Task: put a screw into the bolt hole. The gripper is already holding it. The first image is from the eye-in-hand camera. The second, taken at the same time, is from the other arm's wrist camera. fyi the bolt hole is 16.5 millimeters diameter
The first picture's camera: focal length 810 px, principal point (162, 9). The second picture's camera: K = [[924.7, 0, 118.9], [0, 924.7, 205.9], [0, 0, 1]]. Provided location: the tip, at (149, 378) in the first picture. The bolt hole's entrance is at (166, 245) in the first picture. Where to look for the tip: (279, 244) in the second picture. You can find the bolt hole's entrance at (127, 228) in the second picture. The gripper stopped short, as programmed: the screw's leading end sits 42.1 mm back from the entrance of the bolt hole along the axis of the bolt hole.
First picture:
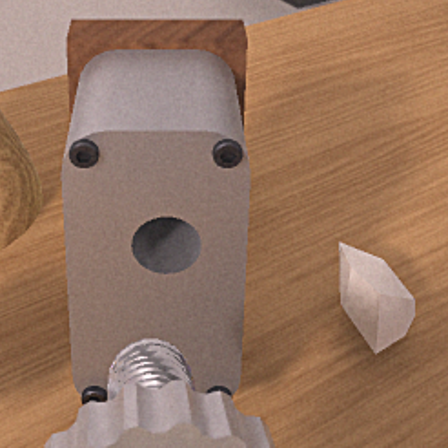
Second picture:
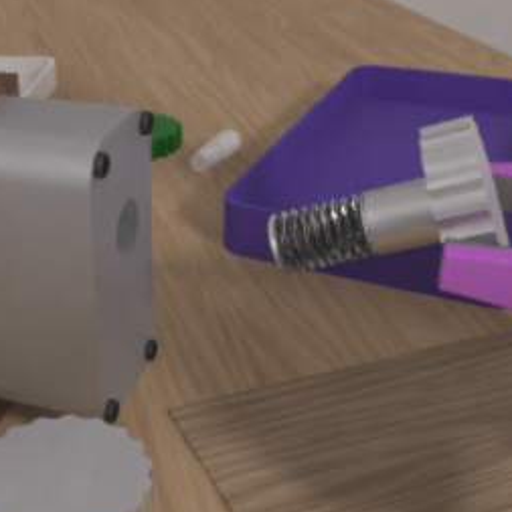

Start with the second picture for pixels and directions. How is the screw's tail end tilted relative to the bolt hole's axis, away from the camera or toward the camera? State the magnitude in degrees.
Toward, 7 degrees

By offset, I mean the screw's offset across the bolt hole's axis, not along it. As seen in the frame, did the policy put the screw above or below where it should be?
Above

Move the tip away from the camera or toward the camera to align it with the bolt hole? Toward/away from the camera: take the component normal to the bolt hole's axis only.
Away

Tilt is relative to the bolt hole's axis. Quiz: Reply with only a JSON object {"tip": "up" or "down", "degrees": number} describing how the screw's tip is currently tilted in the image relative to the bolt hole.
{"tip": "down", "degrees": 20}

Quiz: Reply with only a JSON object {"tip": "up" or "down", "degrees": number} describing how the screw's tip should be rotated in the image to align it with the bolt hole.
{"tip": "up", "degrees": 20}
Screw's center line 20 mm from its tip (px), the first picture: (154, 437)
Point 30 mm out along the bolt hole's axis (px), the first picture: (167, 343)
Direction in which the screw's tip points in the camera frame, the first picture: [-0.06, -0.02, 1.00]
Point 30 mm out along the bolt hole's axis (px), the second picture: (235, 244)
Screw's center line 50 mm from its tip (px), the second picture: (486, 197)
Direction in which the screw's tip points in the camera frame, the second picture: [-0.87, 0.23, 0.43]
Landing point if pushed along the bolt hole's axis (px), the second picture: (123, 222)
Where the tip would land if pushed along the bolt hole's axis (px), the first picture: (152, 234)

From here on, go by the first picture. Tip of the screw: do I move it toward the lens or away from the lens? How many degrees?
Toward the lens, 21°

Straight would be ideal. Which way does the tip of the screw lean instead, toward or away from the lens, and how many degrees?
Away from the lens, 21°
